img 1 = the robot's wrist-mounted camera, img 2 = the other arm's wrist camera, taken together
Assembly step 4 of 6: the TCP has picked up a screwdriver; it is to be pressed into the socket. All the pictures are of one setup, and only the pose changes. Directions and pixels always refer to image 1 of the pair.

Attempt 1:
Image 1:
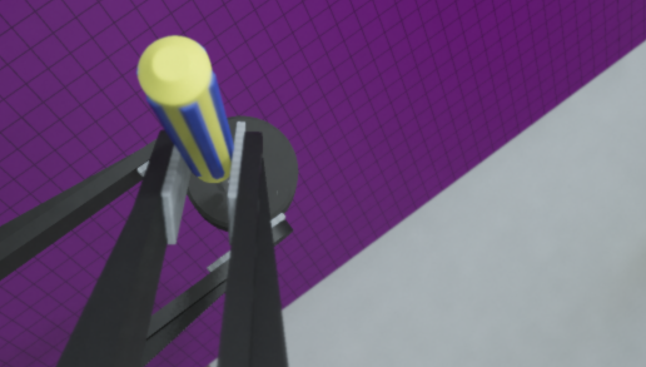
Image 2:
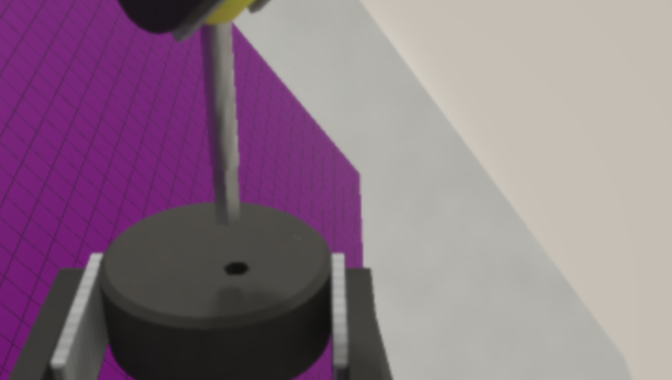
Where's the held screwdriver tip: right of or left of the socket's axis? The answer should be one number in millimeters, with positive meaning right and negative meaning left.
-3.2

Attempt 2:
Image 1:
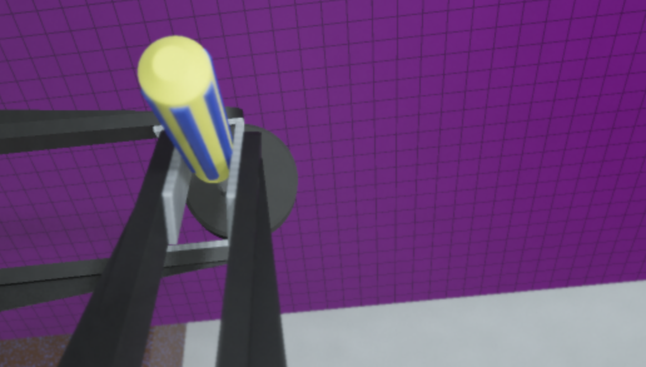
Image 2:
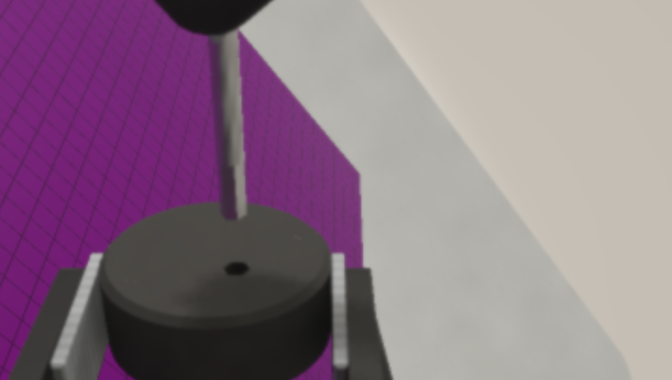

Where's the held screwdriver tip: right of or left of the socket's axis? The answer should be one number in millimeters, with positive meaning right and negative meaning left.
0.0

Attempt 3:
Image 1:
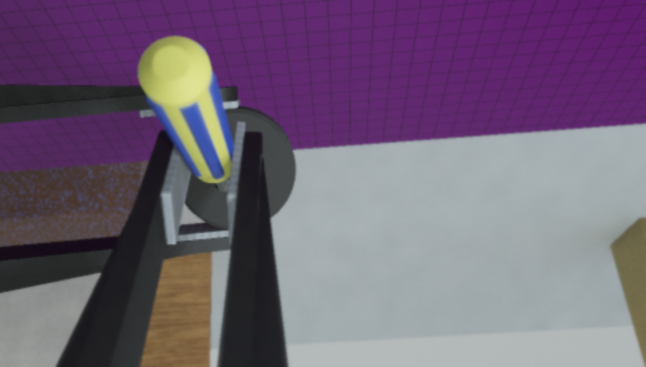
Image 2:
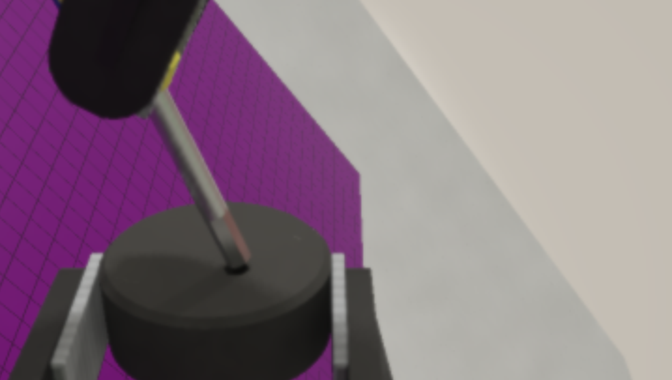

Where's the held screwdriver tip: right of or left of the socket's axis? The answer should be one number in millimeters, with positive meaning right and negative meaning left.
0.9

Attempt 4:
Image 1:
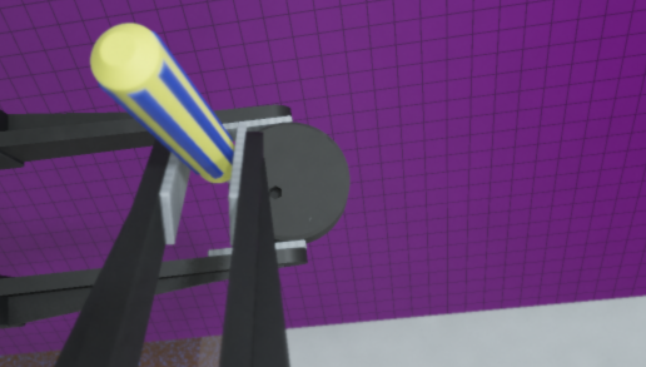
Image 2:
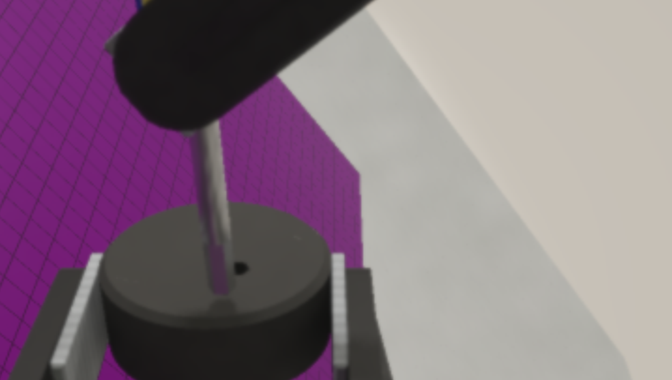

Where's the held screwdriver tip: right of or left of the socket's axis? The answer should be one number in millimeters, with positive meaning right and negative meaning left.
-10.2

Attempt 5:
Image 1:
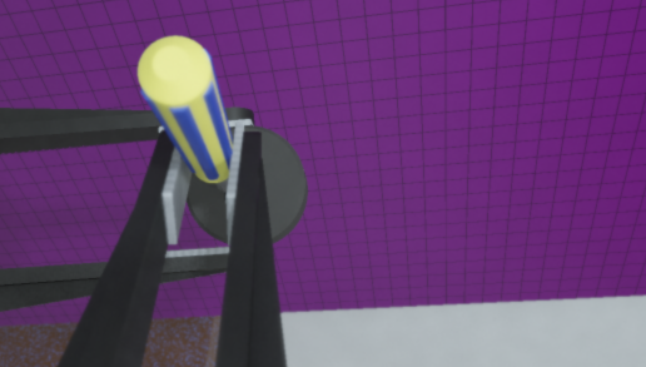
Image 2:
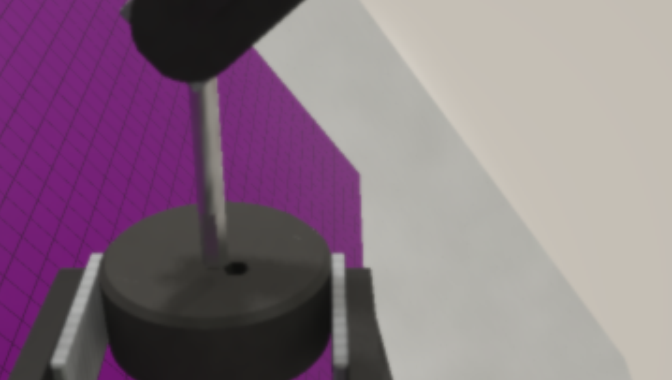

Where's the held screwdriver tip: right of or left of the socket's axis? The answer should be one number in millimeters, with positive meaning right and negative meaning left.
-1.7
